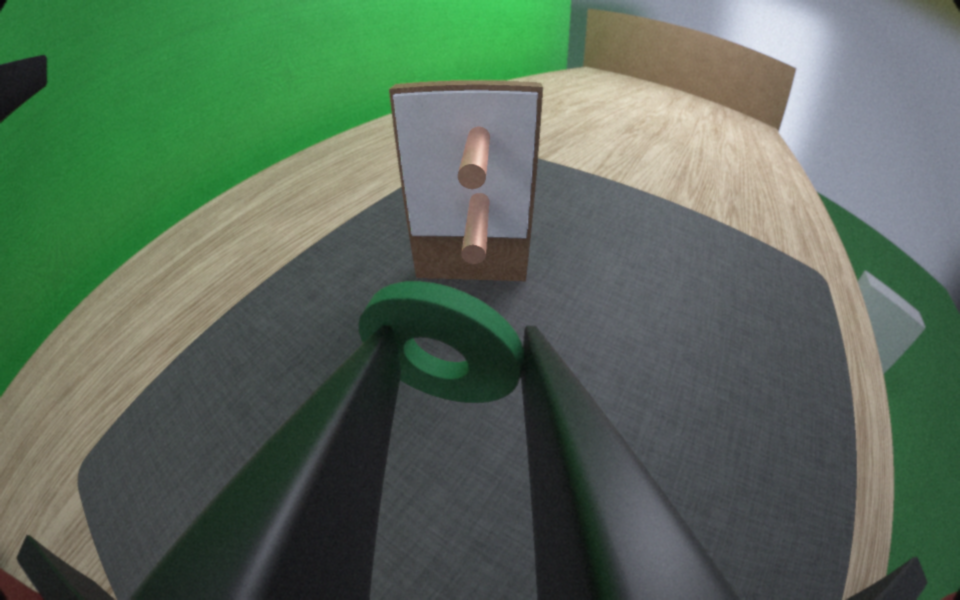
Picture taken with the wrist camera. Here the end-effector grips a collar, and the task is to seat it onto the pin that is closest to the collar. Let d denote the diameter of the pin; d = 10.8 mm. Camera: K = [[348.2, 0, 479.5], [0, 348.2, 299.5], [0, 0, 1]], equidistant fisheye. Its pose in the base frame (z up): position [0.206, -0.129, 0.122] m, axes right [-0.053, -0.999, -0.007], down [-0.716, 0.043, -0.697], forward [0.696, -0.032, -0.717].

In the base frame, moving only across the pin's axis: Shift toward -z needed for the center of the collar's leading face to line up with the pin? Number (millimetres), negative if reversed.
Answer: 3.1
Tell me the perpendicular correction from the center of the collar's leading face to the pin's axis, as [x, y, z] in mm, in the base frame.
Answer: [0.0, 0.2, -3.1]
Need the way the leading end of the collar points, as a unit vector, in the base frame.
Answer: [0.95, -0.31, 0.01]
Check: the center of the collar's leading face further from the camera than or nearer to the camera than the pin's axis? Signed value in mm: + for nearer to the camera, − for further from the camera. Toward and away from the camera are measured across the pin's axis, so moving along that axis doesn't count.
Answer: 3.1
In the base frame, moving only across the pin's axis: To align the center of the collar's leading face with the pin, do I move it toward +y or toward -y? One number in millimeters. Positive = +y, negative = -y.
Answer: 0.2
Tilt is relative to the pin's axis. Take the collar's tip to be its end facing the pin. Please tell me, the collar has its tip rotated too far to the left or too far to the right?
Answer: Too far to the right.
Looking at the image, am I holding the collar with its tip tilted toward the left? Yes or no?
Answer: No
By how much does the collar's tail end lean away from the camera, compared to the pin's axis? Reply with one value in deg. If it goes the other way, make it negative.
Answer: 2.7
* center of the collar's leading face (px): (442, 342)
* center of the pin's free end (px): (471, 176)
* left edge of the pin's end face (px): (457, 174)
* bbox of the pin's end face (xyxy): [457, 164, 485, 189]
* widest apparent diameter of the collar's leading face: 165 px
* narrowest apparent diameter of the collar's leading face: 92 px
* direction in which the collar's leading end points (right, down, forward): [0.26, -0.70, 0.66]
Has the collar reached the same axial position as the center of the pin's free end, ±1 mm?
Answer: no
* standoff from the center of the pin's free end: 79.4 mm
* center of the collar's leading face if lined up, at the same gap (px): (443, 351)
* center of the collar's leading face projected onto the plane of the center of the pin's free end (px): (472, 169)
